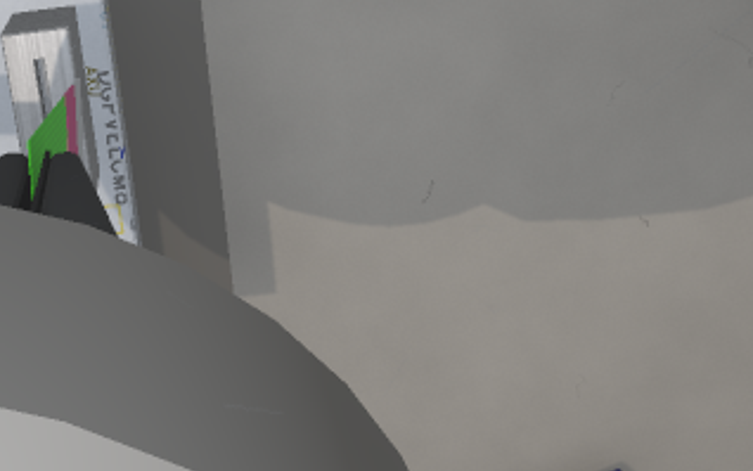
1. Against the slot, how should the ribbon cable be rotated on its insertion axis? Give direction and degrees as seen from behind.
Anticlockwise 6°
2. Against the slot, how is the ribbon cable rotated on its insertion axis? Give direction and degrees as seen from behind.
Clockwise 6°
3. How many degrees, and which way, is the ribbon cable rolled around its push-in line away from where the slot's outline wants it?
6° clockwise.
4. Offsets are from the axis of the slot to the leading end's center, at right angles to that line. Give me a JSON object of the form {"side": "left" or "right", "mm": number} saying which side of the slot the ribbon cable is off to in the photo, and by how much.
{"side": "right", "mm": 6.7}
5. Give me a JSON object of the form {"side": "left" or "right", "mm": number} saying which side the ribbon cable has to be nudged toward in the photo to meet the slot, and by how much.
{"side": "left", "mm": 6.7}
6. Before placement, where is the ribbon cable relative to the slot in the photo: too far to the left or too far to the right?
It's too far to the right.
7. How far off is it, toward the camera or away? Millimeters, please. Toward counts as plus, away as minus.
+2.1 mm
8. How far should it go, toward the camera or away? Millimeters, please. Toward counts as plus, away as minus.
-2.1 mm
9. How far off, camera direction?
2.1 mm too close to the camera.
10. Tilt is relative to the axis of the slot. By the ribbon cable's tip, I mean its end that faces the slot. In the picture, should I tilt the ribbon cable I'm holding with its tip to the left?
Yes
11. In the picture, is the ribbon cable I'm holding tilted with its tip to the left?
No
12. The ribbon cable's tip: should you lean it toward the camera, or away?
away
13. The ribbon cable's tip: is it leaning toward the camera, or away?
toward
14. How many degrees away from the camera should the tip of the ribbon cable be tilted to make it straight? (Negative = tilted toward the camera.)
5°
